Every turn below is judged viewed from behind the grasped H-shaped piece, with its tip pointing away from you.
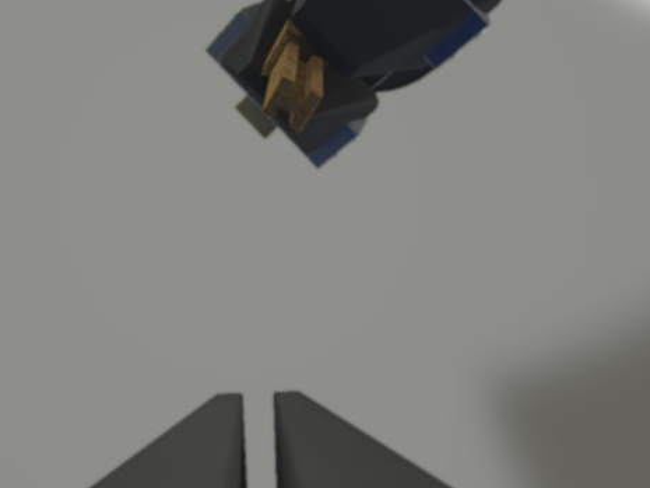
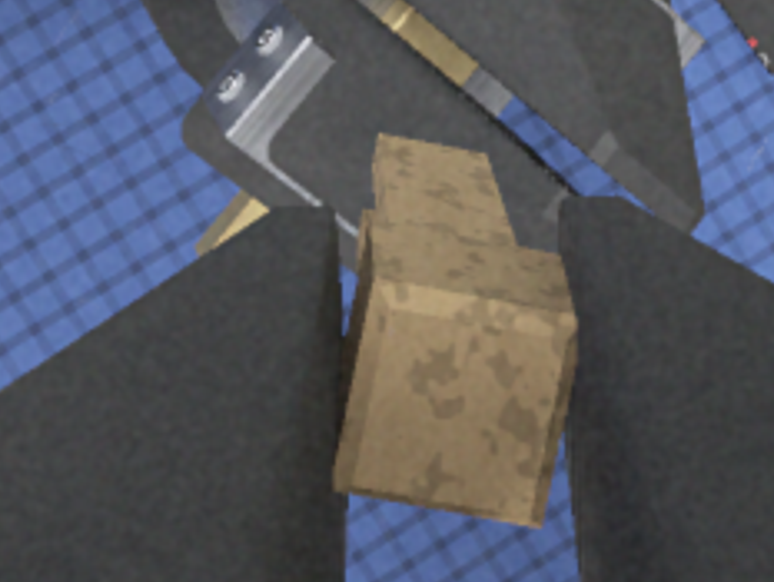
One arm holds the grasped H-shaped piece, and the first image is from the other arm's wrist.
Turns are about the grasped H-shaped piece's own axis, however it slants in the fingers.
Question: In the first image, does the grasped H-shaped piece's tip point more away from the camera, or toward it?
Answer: toward

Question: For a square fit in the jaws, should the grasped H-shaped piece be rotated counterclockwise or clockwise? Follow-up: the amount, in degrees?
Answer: counterclockwise, 14°
